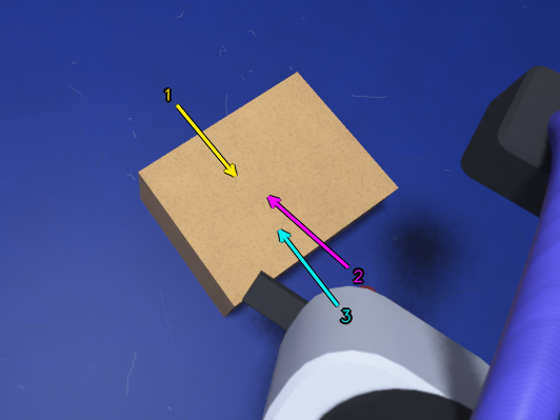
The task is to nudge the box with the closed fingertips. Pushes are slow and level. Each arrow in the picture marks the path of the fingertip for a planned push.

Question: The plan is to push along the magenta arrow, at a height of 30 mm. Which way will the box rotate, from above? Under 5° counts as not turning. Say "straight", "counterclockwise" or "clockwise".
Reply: straight
